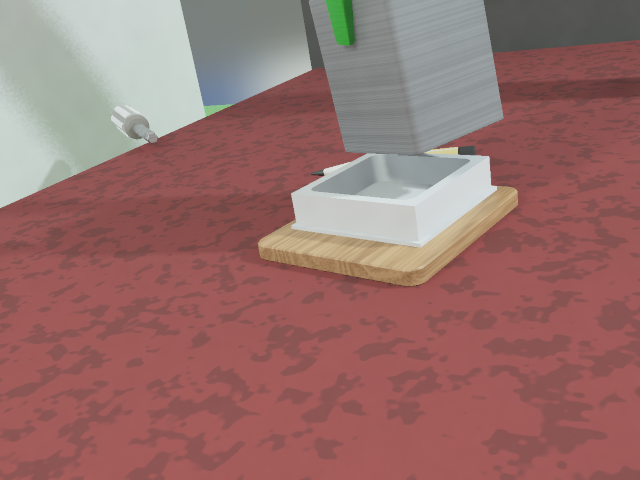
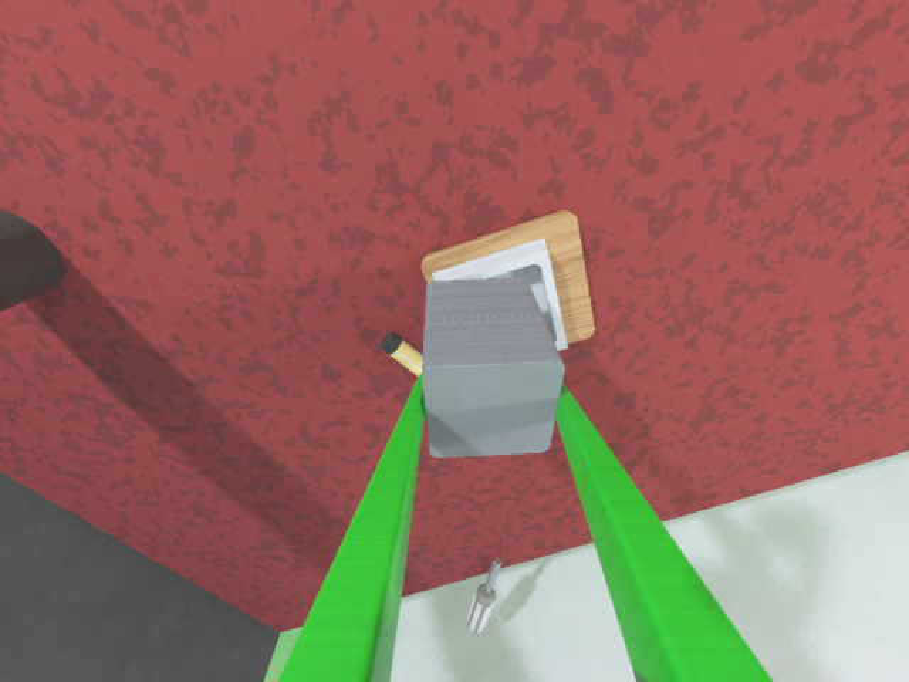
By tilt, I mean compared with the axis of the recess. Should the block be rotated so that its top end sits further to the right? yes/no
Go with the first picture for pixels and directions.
yes
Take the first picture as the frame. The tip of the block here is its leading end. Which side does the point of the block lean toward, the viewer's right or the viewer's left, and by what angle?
The viewer's right, 5°
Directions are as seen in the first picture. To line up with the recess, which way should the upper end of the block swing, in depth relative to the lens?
Toward the lens
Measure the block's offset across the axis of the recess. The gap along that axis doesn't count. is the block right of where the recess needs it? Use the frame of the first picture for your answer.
yes
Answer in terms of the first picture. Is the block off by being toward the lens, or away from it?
Away from the lens, 7 mm.
